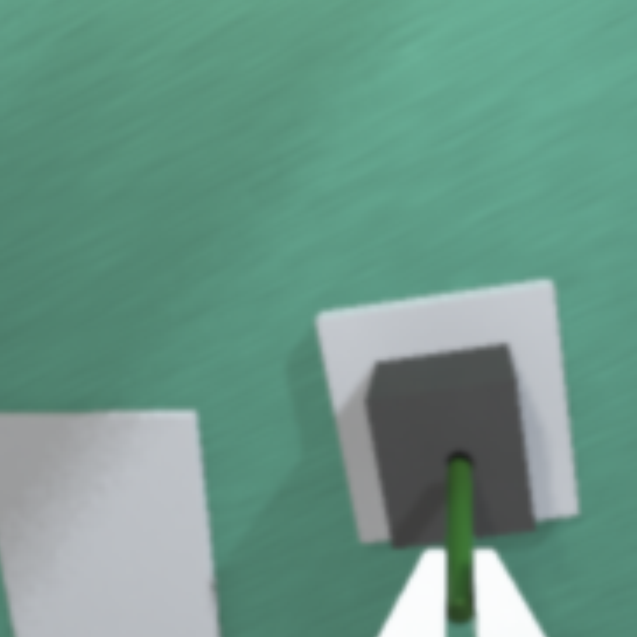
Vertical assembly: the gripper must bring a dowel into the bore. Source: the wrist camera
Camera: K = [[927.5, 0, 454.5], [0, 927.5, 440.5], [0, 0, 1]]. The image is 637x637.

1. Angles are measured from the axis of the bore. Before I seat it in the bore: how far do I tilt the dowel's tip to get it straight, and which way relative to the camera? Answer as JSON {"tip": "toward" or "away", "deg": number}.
{"tip": "away", "deg": 8}
